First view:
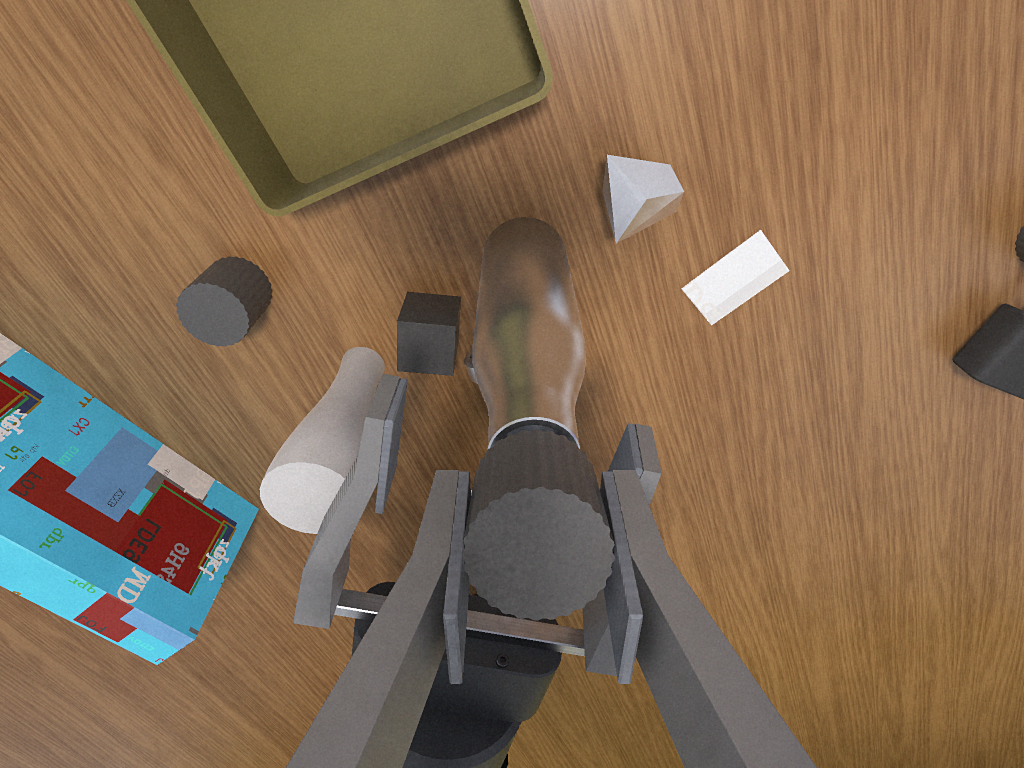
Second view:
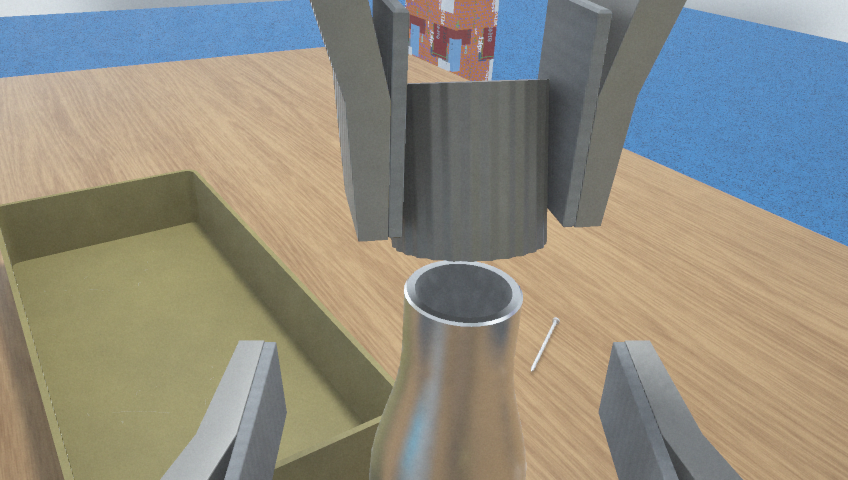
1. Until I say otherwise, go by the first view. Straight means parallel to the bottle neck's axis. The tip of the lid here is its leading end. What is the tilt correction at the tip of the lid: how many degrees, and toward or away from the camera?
16.0° toward the camera
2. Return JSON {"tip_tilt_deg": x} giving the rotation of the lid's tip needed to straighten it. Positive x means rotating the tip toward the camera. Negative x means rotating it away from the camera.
{"tip_tilt_deg": 16.0}
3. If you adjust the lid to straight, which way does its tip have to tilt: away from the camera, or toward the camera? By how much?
Toward the camera, 16.0 degrees
